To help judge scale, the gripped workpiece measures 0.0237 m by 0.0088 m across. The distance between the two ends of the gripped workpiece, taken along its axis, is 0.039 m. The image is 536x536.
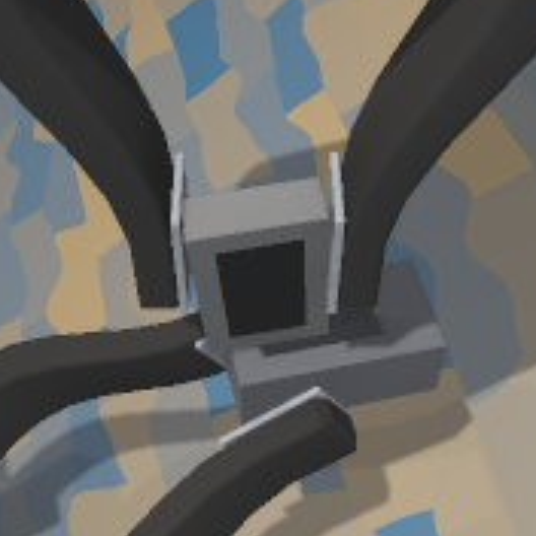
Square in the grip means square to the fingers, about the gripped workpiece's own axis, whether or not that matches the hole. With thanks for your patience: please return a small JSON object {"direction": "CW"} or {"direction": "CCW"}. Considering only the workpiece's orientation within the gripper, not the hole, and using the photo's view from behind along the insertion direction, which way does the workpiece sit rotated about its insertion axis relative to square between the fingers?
{"direction": "CCW"}
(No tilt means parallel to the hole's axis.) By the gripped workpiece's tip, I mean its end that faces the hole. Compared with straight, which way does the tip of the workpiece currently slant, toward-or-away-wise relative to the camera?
Away from the camera
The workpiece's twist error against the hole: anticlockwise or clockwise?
The twist error is clockwise.
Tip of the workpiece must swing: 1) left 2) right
1
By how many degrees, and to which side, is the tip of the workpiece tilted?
3° to the right
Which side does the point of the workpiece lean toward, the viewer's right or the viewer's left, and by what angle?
The viewer's right, 3°
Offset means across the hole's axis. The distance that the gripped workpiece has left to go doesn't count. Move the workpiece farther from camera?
Yes
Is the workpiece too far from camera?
No
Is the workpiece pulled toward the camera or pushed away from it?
pulled
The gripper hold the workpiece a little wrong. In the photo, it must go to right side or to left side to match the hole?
Right side
